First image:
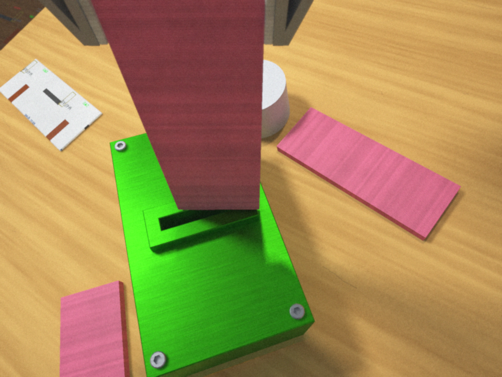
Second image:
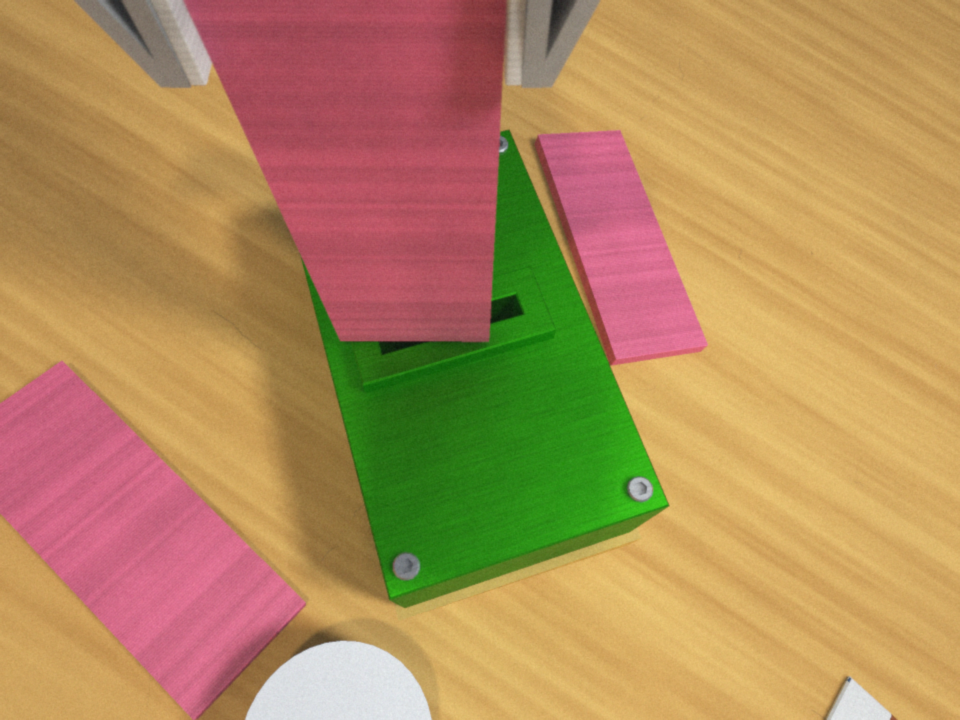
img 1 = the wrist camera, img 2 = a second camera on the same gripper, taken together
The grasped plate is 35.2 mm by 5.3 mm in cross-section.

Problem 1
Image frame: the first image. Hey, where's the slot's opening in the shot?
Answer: [200, 212]
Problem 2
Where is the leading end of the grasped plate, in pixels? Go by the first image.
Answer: [219, 204]
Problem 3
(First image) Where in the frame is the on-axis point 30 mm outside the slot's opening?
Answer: [188, 177]
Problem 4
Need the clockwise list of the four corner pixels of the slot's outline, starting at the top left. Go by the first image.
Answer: [158, 218], [237, 195], [241, 206], [161, 230]
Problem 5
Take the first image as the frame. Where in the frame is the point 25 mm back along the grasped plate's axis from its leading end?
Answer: [213, 173]
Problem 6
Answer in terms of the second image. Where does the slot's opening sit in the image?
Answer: [450, 322]
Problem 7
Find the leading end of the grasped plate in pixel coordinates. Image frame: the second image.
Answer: [415, 331]
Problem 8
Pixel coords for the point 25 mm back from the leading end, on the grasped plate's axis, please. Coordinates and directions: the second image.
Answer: [405, 281]
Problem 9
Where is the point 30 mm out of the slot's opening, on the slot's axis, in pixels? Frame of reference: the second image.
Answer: [446, 258]
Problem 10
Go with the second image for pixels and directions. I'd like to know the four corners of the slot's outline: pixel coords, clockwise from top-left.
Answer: [375, 332], [515, 293], [523, 313], [381, 353]
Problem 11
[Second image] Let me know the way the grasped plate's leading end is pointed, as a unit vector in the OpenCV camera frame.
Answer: [-0.01, 0.37, 0.93]
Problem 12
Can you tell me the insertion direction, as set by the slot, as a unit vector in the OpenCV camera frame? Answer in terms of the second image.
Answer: [-0.02, 0.38, 0.92]
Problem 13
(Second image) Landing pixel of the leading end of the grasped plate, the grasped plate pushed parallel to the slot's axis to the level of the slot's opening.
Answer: [415, 334]
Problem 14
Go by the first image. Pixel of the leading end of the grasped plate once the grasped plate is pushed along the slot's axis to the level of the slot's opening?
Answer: [219, 206]
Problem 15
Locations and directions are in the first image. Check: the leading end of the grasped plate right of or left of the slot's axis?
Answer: Right
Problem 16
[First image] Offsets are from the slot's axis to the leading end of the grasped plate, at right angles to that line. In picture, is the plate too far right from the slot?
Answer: Yes
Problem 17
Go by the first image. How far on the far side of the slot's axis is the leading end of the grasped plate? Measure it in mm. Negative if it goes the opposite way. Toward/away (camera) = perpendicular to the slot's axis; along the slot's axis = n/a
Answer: +1
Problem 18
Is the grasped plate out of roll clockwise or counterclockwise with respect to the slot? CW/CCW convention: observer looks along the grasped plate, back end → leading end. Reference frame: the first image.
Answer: Clockwise
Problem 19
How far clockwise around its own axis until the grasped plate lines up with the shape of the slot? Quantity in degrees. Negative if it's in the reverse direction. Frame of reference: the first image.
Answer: -18
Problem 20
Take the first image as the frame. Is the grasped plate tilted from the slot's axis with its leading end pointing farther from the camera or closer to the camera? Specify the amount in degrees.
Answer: 1° closer
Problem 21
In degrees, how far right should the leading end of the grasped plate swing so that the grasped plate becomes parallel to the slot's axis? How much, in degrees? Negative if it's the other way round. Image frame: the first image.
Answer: +1
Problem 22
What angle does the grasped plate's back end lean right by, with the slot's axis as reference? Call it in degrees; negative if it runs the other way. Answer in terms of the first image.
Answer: +1
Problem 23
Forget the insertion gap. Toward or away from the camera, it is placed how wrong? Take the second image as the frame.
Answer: Too much toward the camera
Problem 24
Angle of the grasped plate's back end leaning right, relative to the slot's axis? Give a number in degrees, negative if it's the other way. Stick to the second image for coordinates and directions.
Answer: -1
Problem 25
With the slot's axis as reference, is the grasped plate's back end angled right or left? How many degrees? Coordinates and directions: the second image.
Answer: 1° left
